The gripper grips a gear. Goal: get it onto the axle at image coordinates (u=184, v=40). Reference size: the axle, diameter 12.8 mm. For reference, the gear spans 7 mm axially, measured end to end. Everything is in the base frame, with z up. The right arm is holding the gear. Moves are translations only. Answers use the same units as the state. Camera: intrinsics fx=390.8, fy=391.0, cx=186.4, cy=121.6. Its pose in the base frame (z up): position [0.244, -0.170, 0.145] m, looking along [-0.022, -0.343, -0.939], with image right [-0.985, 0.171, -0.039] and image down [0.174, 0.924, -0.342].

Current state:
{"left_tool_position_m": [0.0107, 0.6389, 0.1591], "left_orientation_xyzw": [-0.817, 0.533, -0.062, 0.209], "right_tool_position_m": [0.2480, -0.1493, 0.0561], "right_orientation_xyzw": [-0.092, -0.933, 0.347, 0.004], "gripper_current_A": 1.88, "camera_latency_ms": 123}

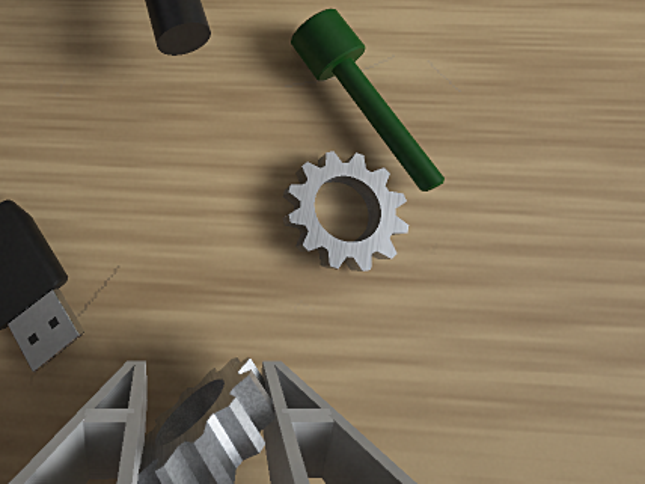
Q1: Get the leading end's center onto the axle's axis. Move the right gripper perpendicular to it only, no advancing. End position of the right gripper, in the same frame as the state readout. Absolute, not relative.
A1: [0.2309, -0.1507, 0.0618]
